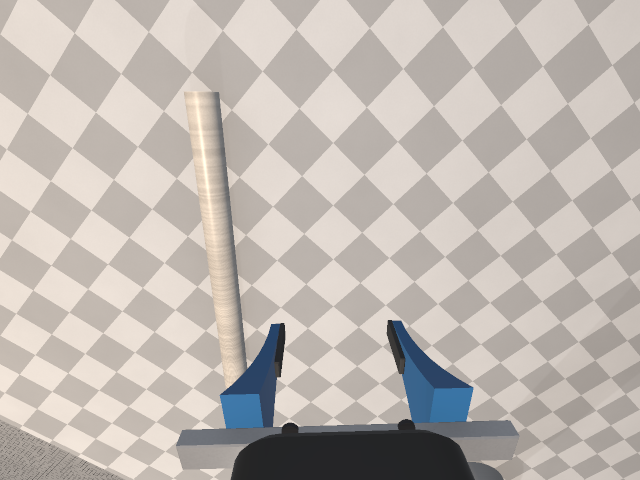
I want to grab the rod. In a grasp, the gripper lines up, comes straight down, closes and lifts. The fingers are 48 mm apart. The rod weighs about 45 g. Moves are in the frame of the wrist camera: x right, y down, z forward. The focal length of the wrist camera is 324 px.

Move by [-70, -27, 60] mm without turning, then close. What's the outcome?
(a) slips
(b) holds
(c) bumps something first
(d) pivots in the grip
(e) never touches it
b

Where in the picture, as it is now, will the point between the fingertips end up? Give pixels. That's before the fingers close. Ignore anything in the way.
[224, 262]

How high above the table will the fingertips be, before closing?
7 mm

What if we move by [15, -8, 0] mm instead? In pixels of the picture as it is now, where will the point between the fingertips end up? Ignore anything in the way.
[366, 311]

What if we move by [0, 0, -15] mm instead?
[337, 337]
